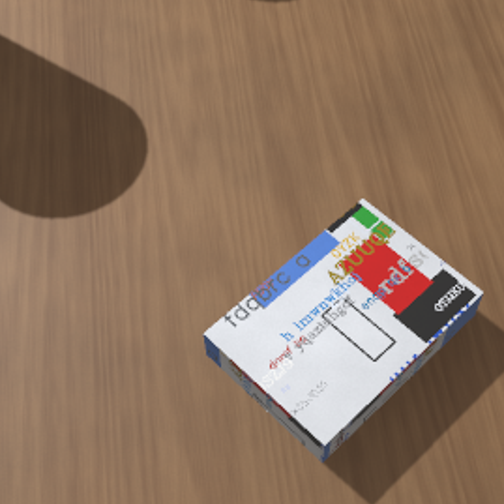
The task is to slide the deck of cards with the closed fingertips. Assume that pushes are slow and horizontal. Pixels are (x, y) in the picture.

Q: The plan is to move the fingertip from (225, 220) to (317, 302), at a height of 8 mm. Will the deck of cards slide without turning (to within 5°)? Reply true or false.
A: true
